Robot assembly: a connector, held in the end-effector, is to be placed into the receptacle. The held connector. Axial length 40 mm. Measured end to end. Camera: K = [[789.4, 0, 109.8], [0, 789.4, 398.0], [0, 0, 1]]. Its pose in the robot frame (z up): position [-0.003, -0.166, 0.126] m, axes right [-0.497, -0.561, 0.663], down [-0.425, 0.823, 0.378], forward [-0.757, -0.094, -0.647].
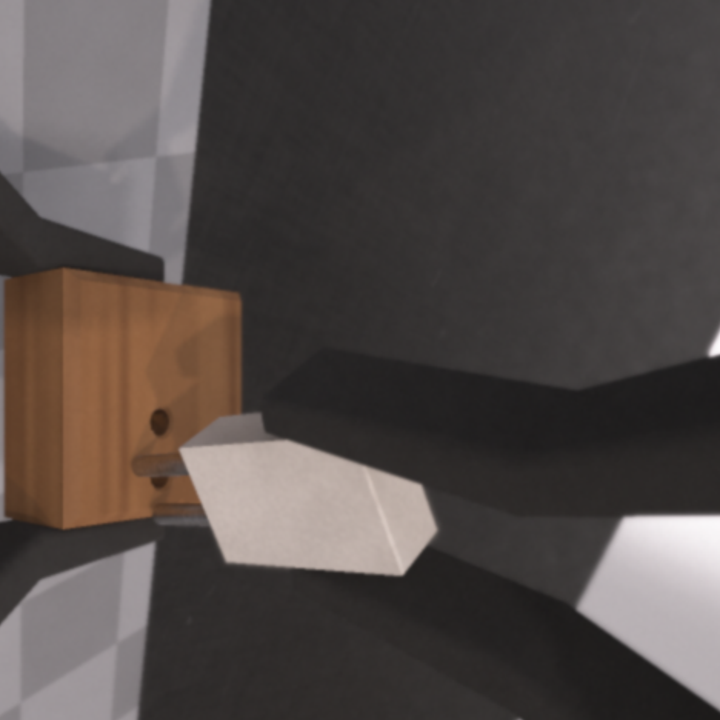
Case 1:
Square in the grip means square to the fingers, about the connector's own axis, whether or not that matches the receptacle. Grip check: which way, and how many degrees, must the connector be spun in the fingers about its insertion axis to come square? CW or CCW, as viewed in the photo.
CCW 7.6°
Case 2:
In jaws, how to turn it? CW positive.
-7.6°
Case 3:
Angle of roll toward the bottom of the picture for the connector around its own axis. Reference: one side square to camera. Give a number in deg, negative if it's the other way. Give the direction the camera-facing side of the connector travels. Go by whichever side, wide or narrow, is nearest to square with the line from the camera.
29.0
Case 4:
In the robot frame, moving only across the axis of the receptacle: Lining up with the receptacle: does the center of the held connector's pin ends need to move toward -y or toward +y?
-y
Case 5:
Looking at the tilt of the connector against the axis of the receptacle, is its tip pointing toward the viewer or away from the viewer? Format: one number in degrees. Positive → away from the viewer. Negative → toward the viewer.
3.5
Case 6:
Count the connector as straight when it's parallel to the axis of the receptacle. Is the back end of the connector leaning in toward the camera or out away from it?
toward
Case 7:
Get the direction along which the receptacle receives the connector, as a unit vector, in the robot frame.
[-0.22, 0.31, -0.92]
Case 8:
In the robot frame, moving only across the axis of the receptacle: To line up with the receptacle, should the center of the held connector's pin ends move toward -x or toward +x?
-x
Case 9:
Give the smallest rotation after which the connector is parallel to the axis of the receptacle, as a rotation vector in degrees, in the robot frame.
[-4, -5, -1]
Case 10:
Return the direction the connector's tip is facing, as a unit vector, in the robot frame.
[-0.31, 0.37, -0.88]
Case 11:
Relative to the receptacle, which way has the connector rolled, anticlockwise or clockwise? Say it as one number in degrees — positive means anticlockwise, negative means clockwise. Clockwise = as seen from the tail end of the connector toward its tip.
25.4
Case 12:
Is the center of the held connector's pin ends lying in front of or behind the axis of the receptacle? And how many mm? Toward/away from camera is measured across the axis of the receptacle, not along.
3 mm in front
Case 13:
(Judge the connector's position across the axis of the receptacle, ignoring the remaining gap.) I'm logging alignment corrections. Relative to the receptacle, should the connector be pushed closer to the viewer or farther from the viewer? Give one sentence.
It should be pushed farther from the viewer.
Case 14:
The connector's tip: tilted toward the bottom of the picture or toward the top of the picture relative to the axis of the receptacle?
down
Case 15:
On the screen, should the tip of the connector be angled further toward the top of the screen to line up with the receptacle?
Yes
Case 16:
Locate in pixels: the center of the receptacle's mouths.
(162, 448)
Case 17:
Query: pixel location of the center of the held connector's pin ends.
(149, 490)
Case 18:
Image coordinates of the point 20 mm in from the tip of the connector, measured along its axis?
(254, 488)
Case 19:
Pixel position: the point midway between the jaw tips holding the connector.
(310, 476)
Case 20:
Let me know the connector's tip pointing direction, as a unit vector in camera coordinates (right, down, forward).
[-0.63, 0.10, 0.77]
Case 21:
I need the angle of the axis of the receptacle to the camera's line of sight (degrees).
46.3
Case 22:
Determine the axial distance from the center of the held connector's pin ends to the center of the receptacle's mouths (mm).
1
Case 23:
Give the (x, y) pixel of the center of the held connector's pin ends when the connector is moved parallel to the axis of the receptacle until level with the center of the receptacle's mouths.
(144, 489)
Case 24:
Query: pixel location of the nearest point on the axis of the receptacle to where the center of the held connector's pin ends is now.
(167, 449)
